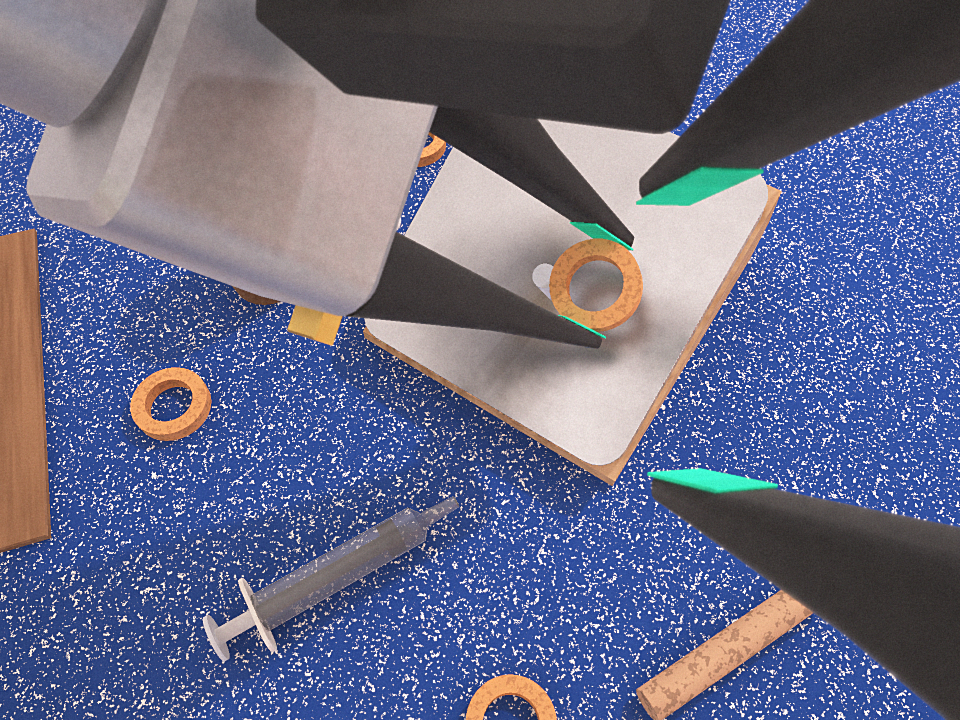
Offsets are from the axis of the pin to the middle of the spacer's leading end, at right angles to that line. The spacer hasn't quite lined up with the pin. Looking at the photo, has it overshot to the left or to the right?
It has overshot to the right.
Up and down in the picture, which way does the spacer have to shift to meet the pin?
Up
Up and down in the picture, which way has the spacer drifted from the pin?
Down
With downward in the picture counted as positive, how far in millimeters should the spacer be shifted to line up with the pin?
-5.9 mm
